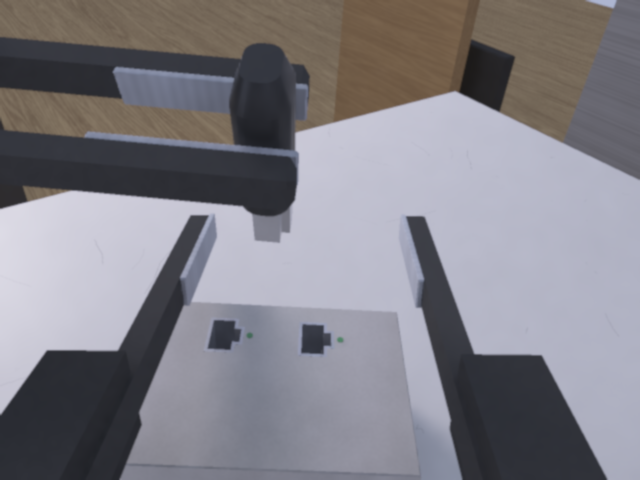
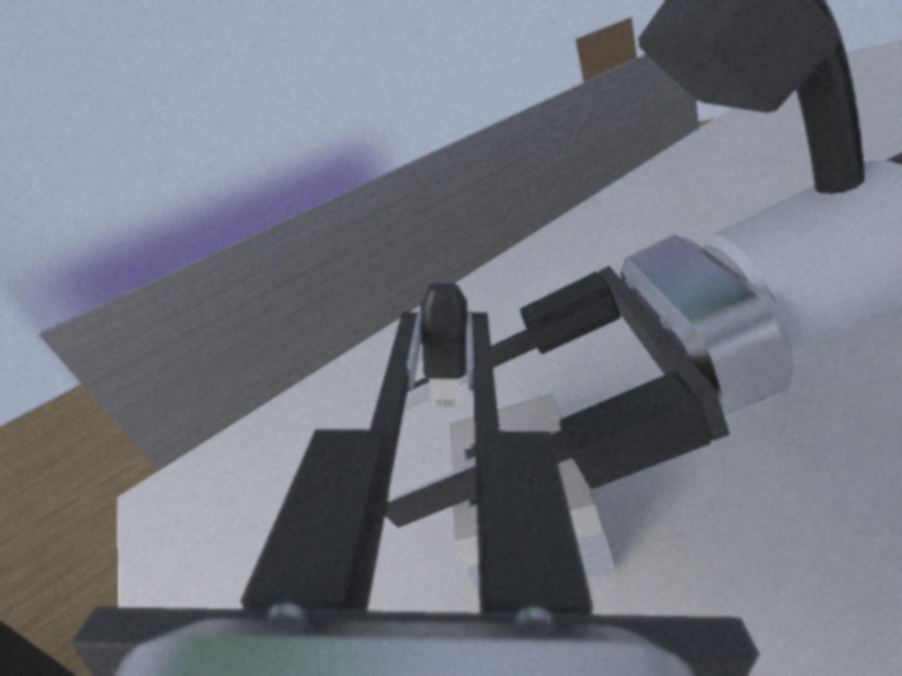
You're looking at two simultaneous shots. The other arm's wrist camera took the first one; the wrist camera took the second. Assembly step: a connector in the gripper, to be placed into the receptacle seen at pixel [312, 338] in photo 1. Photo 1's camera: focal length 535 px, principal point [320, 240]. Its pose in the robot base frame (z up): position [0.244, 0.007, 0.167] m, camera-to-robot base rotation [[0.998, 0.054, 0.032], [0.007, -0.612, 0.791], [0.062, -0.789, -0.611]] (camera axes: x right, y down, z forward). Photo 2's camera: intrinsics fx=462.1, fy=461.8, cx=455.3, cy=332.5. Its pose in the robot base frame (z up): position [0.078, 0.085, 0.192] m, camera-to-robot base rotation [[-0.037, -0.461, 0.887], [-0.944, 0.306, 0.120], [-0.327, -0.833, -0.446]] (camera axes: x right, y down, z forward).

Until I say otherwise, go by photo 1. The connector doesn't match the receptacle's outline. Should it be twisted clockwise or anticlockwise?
anticlockwise
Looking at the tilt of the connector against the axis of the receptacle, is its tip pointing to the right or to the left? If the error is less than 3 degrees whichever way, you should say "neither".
neither
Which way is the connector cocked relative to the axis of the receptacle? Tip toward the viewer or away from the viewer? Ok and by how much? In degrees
19 degrees away
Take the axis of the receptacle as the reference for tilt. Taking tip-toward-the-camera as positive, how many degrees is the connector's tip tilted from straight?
-19 degrees
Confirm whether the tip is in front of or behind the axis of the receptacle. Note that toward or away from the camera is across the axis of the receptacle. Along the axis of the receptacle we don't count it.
behind
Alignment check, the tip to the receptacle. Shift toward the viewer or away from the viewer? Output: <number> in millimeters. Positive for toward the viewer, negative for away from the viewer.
2.0
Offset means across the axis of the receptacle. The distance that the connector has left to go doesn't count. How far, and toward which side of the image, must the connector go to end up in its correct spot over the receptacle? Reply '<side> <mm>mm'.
right 13.5mm
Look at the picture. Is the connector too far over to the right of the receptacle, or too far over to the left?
left
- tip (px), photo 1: [270, 223]
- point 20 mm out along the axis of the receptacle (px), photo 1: [316, 291]
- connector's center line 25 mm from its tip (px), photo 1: [267, 160]
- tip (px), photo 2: [445, 402]
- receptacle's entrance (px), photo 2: [477, 451]
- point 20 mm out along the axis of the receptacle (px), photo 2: [464, 420]
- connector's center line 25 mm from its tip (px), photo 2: [444, 350]
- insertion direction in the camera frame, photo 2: [0.33, 0.83, 0.45]
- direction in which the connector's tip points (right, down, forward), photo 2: [0.00, 0.88, 0.47]
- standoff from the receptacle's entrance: 41.8 mm
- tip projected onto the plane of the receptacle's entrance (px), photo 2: [476, 472]
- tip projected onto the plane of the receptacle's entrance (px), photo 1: [269, 332]
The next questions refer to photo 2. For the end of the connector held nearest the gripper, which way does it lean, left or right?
right
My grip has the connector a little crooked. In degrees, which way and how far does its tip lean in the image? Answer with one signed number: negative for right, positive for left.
18°
